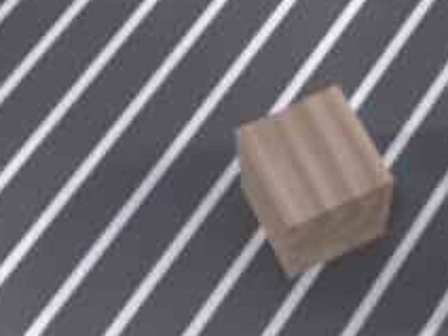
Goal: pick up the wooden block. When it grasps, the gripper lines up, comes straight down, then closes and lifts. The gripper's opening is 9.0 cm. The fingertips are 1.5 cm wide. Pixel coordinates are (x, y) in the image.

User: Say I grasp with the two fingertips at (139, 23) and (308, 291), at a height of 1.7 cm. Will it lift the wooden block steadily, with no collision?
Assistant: No.
